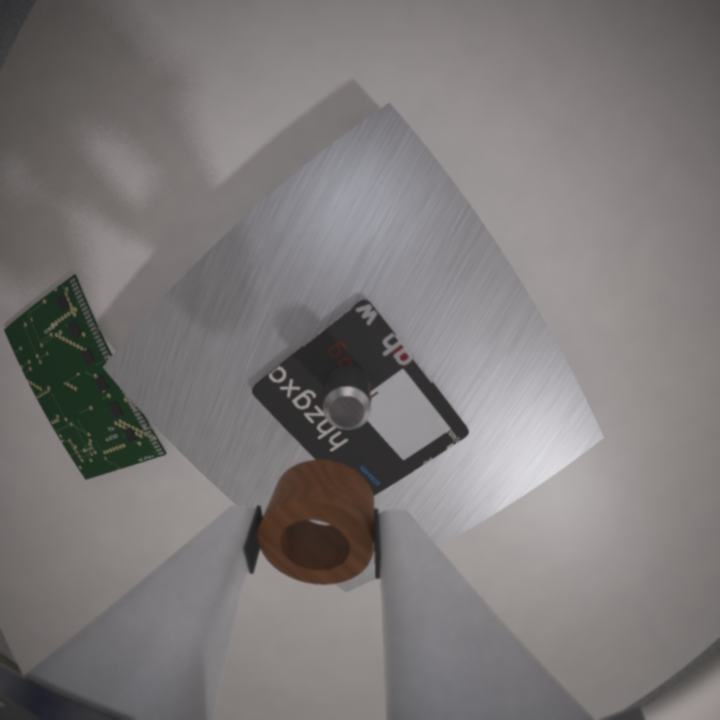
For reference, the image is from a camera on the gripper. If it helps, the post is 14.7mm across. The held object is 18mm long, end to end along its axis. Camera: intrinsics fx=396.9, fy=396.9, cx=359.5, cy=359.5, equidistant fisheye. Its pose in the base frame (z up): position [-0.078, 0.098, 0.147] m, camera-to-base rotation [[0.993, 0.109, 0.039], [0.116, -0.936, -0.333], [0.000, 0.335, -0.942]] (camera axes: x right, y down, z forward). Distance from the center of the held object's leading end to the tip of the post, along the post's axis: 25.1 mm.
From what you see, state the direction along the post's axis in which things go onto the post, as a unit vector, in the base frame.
[0.00, 0.00, -1.00]
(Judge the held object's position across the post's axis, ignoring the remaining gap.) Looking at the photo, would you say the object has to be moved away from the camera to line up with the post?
No
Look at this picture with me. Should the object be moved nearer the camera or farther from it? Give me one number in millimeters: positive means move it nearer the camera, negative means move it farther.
+14.4 mm
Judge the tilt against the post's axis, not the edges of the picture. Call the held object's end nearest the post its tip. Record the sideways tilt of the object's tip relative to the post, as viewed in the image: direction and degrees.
Right, 3°
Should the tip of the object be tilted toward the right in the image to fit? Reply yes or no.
no
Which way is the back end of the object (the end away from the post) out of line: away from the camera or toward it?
Toward it
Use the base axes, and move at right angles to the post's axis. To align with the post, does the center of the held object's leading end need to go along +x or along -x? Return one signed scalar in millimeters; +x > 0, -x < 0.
3.8
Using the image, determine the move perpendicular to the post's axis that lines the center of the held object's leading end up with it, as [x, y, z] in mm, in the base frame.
[3.8, 14.5, 0.0]
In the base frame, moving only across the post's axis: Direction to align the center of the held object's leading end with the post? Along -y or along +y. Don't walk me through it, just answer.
+y
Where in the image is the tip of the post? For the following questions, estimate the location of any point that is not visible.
(346, 411)
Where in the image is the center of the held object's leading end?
(324, 501)
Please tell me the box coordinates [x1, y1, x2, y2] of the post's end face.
[329, 395, 364, 427]
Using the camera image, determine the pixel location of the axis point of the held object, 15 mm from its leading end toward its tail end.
(316, 539)
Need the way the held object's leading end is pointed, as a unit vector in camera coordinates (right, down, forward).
[0.05, -0.27, 0.96]
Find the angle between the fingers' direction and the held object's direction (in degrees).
5°
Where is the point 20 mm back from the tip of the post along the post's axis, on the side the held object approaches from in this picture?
(344, 447)
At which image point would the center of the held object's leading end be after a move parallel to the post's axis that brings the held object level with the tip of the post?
(330, 451)
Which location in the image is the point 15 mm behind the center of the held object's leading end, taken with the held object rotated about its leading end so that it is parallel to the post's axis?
(319, 542)
